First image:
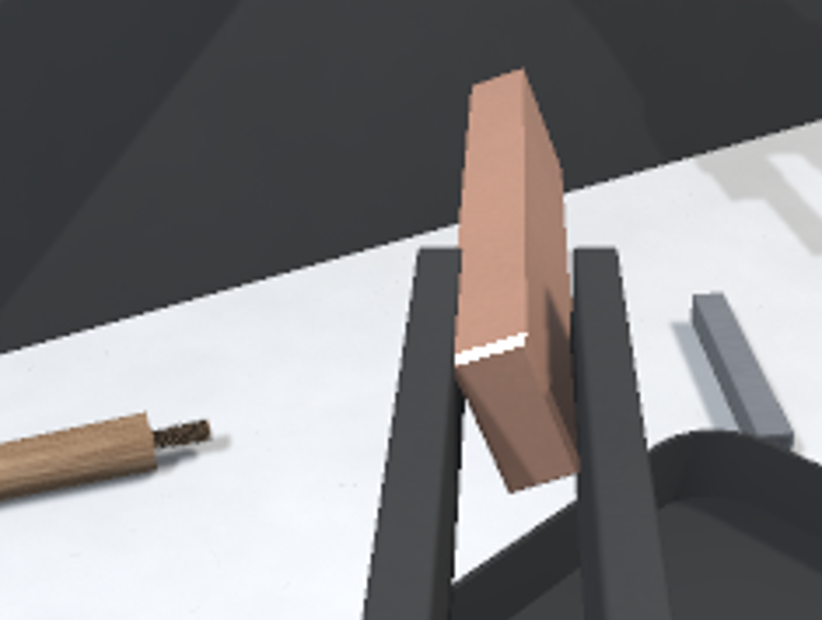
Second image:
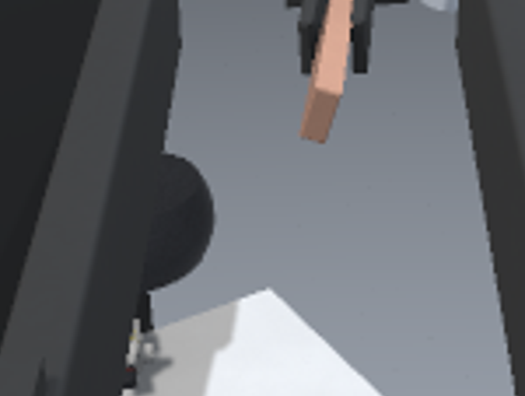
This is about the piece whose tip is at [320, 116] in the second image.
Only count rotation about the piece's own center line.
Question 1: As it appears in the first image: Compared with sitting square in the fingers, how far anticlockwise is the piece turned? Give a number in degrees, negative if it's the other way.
+20

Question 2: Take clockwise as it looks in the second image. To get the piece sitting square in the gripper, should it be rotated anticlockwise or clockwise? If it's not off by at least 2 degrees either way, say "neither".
Anticlockwise
